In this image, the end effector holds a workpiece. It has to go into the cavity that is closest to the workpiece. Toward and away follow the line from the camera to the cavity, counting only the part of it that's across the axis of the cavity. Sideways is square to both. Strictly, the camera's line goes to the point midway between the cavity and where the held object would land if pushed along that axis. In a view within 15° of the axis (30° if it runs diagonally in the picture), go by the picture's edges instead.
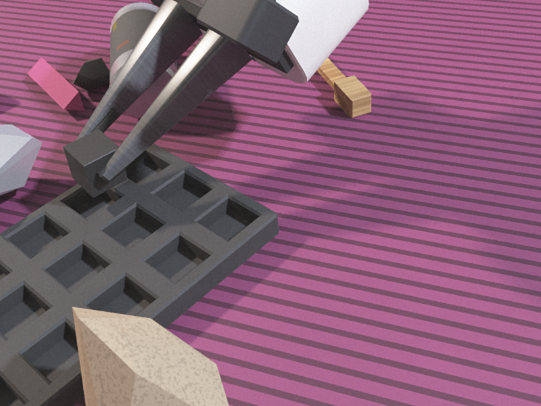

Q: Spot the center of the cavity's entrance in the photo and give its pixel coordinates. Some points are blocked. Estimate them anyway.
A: (92, 198)

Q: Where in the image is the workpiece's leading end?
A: (100, 179)

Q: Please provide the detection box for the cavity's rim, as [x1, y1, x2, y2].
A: [62, 178, 121, 218]

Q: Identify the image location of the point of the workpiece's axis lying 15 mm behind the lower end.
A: (94, 157)

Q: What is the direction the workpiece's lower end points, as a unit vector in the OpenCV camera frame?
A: [0.03, 0.72, 0.70]

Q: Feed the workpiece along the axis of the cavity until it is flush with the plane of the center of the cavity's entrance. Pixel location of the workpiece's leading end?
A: (104, 192)

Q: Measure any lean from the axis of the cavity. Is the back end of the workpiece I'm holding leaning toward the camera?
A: Yes.

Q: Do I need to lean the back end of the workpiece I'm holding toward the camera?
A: No.

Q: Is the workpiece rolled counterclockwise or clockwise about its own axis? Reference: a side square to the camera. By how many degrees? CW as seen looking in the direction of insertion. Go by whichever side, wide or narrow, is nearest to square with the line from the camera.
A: 21 degrees counterclockwise

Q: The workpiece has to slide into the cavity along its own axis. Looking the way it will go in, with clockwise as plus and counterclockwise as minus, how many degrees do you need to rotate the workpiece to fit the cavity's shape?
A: -6°

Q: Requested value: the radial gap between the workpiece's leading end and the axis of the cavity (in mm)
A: 7
